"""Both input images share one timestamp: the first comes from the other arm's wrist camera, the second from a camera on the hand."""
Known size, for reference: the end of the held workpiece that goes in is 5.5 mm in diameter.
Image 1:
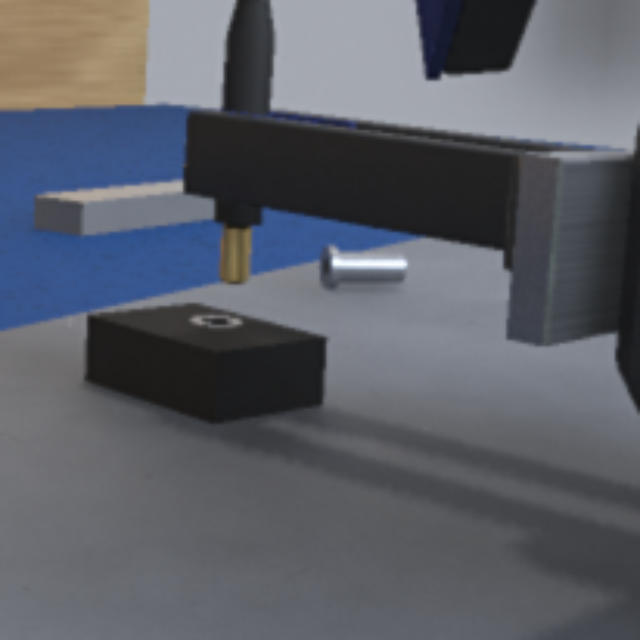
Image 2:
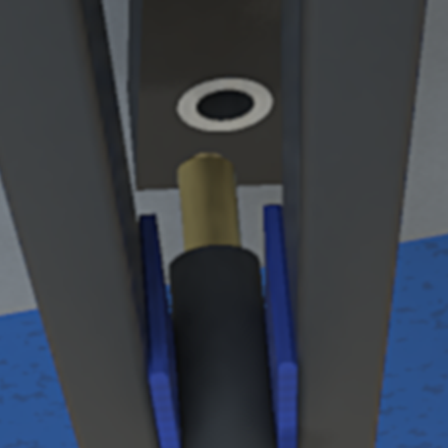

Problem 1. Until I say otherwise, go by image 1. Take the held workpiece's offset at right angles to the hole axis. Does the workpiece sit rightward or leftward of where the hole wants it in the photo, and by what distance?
Rightward, 3 mm
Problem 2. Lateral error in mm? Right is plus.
3 mm
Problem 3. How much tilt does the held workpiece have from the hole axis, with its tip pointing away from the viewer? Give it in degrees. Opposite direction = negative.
0
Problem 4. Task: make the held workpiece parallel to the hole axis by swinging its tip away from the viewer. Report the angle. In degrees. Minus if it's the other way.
0
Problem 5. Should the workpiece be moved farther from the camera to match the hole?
No
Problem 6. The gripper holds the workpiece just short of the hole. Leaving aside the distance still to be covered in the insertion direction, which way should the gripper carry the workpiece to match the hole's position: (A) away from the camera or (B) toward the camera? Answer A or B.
B
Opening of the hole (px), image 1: (216, 321)
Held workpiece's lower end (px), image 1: (233, 282)
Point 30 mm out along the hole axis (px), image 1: (224, 156)
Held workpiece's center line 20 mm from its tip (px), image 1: (241, 173)
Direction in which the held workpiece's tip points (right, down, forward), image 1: [-0.07, 0.99, 0.10]
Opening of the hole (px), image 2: (225, 105)
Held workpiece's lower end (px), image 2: (205, 163)
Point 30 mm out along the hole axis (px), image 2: (254, 387)
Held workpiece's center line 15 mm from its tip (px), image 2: (217, 305)
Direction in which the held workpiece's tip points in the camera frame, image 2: [-0.08, -0.94, 0.32]
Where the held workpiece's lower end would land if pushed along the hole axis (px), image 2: (199, 99)
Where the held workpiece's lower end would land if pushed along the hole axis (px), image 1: (231, 321)
